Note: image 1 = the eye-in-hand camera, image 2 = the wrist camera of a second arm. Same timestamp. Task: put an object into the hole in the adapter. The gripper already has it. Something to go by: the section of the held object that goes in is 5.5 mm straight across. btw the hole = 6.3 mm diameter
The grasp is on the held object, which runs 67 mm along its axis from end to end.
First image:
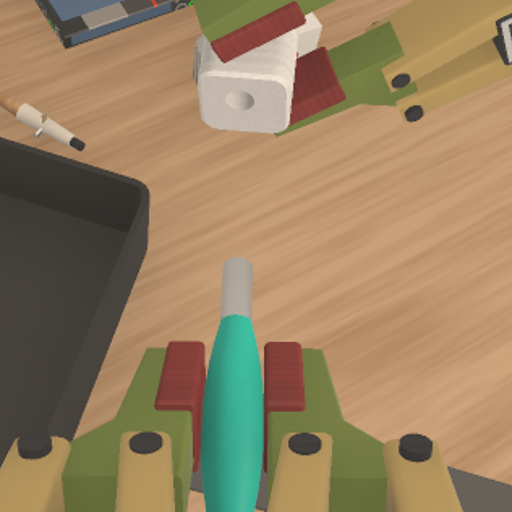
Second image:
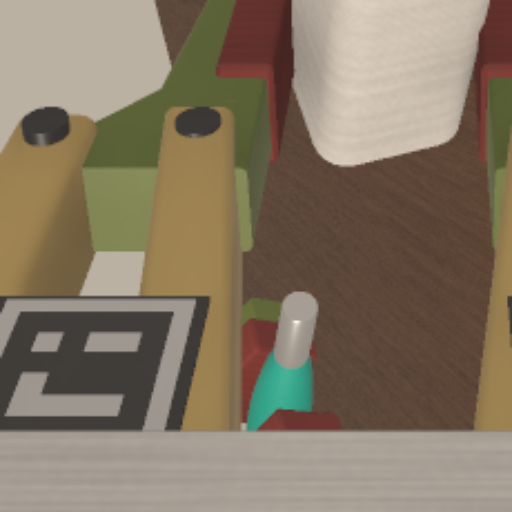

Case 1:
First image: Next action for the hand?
Tilt the object's back end 5° to the left and 5° away from the viewer, pivoting on its leading end. Shift the object 4.0 mm to the left and 7.0 mm away from the viewer. Then slide it straight in.
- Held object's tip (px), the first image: (237, 265)
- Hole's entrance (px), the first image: (239, 100)
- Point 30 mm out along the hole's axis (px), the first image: (223, 218)
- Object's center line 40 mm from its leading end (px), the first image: (231, 473)
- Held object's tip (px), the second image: (300, 306)
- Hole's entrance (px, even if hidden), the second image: (357, 93)
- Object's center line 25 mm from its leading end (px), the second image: (282, 397)
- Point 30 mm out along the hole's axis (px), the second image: (339, 218)
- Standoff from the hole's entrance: 44.0 mm
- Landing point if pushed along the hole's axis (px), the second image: (320, 133)
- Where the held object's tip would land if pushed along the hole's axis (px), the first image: (261, 81)
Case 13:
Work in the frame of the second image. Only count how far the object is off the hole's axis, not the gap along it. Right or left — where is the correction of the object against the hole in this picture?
Right
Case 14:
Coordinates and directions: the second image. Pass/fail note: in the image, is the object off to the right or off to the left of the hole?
Off to the left
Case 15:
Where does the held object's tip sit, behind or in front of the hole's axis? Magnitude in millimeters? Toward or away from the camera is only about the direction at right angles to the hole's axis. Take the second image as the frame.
In front, 6.9 mm
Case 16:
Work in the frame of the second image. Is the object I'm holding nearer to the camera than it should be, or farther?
It's nearer than it should be.
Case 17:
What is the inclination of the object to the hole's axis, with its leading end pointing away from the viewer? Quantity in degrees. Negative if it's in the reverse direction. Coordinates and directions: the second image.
7
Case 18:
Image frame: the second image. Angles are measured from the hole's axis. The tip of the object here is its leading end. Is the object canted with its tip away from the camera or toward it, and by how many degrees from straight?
Tip away from the camera, 7°
